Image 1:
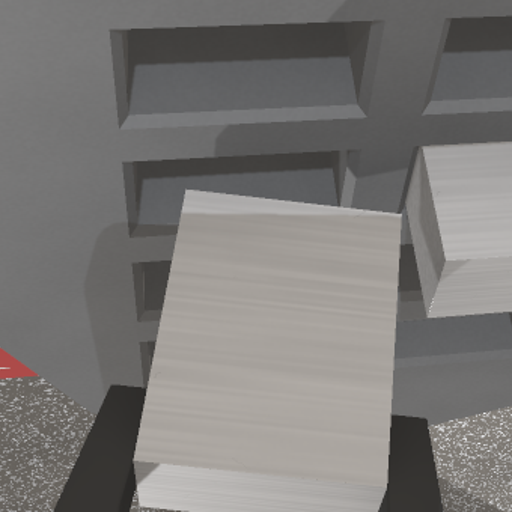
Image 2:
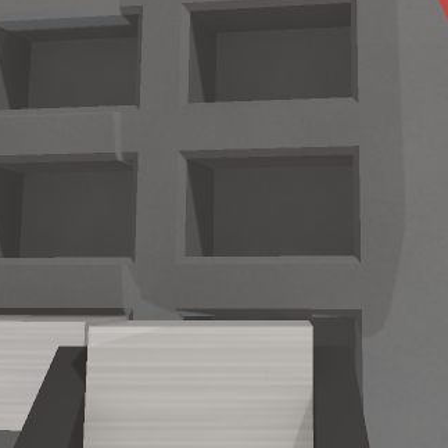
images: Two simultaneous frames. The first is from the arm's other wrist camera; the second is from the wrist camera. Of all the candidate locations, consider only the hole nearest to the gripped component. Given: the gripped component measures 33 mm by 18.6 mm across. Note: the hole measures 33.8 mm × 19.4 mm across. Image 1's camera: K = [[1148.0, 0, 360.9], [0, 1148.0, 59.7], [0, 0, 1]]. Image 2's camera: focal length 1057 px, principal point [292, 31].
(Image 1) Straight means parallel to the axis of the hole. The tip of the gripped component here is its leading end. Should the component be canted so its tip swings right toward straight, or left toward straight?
Left
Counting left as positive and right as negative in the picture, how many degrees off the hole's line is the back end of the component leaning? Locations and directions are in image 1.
12°
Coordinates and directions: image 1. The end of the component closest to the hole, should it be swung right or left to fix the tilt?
It should be swung left.
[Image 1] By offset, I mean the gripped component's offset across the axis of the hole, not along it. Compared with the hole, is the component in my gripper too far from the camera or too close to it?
It's too far from the camera.
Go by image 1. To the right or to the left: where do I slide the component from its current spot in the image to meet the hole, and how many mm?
To the left, 7.1 mm
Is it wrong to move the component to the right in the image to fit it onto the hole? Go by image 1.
Yes
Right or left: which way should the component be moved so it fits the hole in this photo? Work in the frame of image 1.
left
